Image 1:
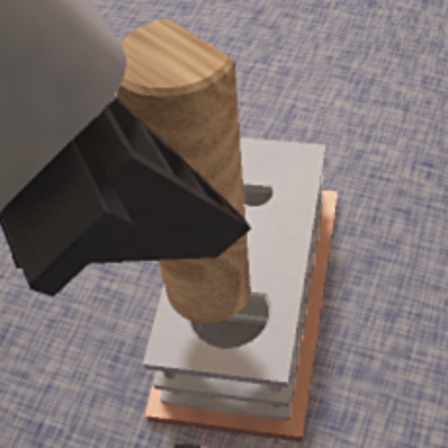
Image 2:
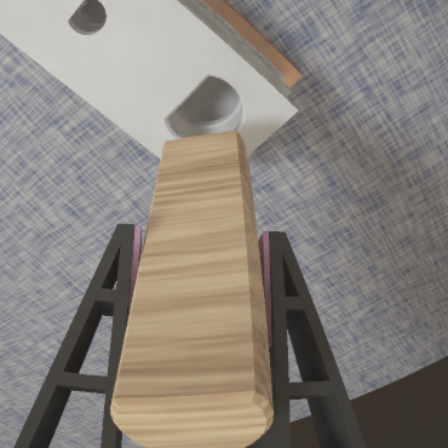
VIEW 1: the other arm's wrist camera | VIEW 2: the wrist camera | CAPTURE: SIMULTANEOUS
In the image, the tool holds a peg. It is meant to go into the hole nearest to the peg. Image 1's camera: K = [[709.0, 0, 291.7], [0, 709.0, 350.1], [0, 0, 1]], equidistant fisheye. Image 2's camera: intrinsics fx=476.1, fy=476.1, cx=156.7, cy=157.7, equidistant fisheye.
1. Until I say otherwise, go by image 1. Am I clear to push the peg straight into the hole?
No. Twist the peg 37° counterclockwise, as seen from its rear end. Move the peg 4.8 mm right and 2.3 mm farther from the camera. Then guide it straight in.
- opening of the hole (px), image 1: [229, 311]
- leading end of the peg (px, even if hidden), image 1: [209, 288]
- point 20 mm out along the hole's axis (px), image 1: [223, 280]
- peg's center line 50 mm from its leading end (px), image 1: [192, 183]
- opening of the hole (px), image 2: [204, 113]
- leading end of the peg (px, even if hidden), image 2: [204, 155]
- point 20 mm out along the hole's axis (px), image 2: [203, 139]
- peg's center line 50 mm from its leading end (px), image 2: [200, 258]
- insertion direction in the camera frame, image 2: [0.10, -0.50, 0.86]
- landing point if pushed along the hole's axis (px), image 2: [205, 126]
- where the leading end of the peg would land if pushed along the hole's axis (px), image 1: [216, 320]
